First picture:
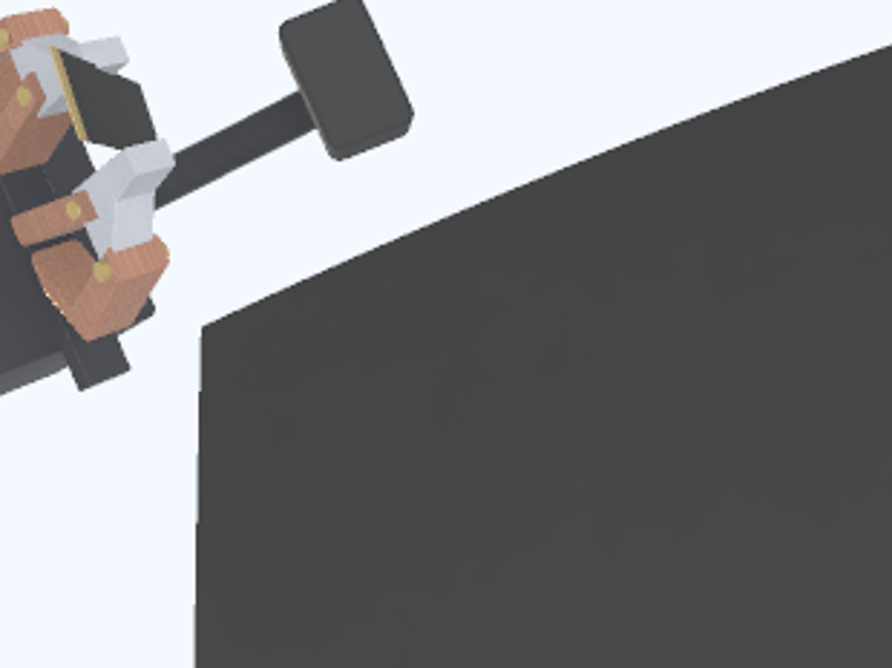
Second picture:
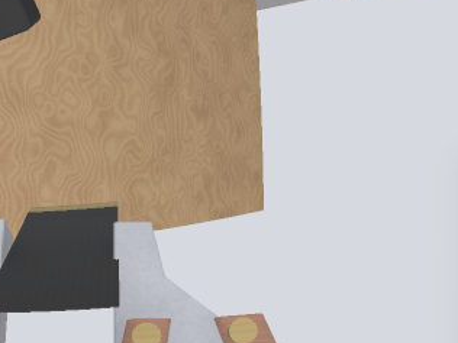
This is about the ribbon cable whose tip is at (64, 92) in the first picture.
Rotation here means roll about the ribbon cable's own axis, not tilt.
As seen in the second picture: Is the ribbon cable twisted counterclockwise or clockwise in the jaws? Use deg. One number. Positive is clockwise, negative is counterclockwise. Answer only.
-6
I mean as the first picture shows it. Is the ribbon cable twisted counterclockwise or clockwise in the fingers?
Clockwise
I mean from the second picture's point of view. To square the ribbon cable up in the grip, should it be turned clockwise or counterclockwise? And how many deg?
Clockwise, 6°
